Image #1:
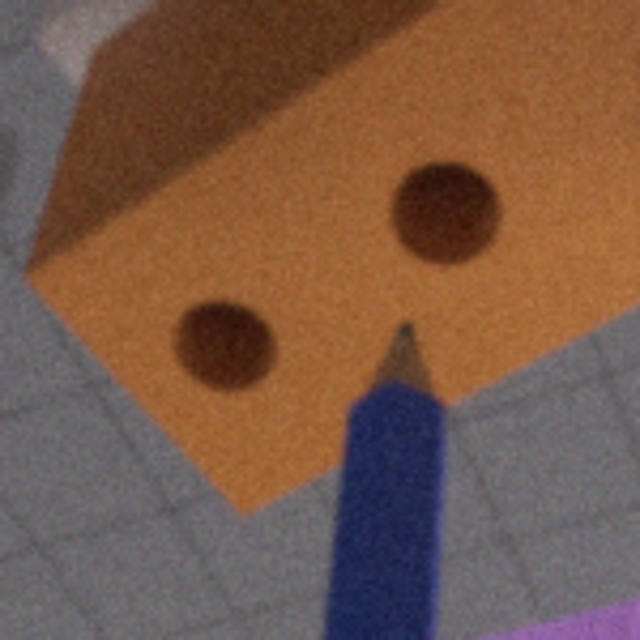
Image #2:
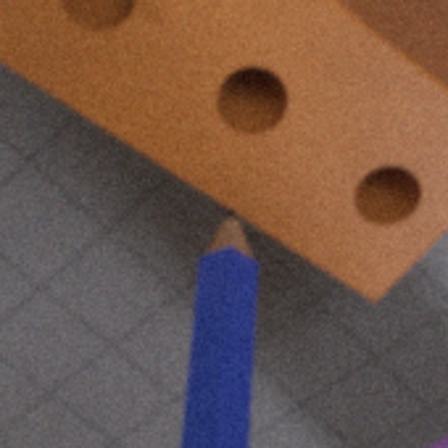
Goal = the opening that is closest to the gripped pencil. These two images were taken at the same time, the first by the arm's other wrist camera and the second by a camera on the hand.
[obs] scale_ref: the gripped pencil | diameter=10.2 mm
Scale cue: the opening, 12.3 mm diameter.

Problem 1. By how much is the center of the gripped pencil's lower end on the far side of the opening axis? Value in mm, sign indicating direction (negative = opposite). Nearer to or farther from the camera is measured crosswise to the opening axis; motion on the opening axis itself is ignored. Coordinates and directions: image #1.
-4.2
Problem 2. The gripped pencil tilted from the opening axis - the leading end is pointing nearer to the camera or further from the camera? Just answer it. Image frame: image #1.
Further
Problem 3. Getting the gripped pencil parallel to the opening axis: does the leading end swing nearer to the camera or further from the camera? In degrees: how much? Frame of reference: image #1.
2.1° nearer
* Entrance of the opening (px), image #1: [445, 215]
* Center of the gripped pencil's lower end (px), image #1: [406, 323]
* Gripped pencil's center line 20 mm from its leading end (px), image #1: [395, 448]
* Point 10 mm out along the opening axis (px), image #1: [440, 269]
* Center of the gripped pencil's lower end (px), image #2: [232, 211]
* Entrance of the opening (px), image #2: [252, 101]
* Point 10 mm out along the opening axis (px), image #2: [252, 133]
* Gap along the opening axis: 26.1 mm
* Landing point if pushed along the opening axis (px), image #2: [232, 123]
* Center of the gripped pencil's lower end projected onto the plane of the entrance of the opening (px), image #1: [422, 175]
